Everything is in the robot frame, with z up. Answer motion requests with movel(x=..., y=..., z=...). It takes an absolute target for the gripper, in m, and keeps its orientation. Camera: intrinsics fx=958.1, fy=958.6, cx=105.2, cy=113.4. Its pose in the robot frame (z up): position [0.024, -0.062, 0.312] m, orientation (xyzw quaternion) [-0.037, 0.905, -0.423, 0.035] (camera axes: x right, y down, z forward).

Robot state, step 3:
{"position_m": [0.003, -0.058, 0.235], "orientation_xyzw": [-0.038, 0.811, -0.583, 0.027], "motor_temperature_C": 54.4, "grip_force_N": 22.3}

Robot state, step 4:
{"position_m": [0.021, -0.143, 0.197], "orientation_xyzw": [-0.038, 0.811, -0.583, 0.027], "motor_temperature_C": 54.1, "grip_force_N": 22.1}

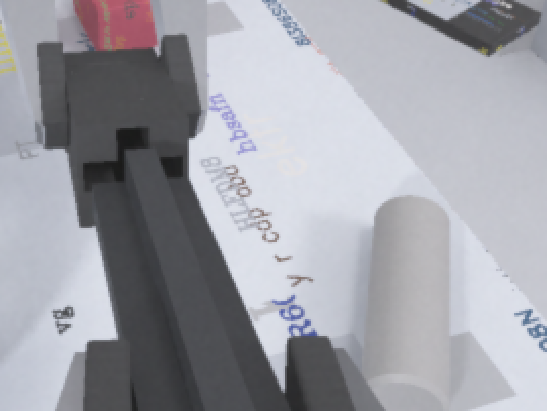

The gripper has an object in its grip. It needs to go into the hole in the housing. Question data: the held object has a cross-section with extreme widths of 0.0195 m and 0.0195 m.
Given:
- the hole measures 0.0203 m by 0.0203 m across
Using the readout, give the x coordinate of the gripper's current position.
0.021 m
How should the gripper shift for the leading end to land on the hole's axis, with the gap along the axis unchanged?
movel(x=0.022, y=-0.144, z=0.199)
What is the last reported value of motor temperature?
54.1 C
